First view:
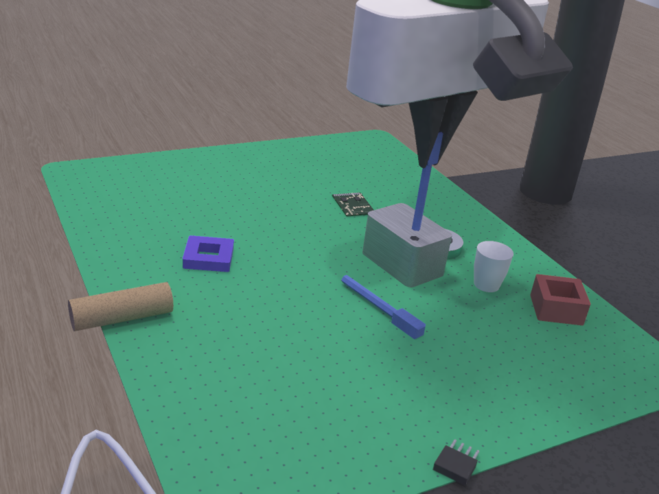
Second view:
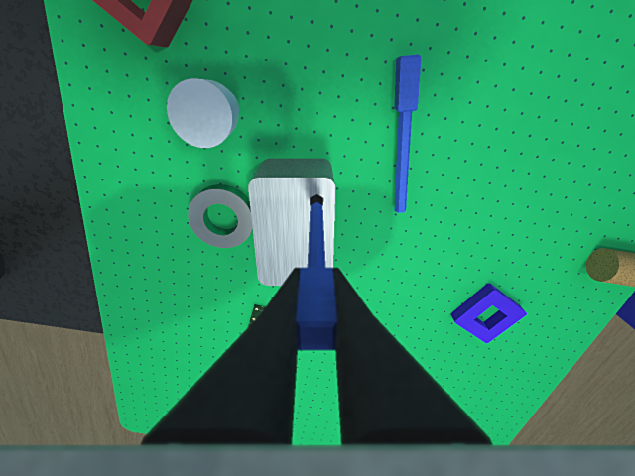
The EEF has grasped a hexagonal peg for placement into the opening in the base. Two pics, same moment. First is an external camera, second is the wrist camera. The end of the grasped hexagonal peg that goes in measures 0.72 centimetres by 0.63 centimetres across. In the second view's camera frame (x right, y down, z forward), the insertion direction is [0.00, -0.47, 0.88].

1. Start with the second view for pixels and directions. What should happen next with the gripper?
It's lined up and straight, so slide it straight in.
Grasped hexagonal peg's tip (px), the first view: (415, 229)
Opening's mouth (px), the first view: (414, 238)
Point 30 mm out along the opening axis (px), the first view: (420, 205)
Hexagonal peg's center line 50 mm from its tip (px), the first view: (426, 173)
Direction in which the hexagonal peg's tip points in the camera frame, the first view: [-0.10, 0.85, 0.51]
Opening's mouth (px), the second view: (316, 201)
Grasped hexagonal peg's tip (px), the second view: (316, 208)
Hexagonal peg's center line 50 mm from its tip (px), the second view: (316, 263)
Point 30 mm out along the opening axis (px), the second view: (316, 227)
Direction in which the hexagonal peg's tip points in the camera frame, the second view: [0.00, -0.47, 0.88]
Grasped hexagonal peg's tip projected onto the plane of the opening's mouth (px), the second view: (316, 202)
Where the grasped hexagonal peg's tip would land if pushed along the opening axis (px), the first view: (414, 238)

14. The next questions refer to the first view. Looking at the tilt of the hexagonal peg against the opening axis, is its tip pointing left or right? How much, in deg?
0°
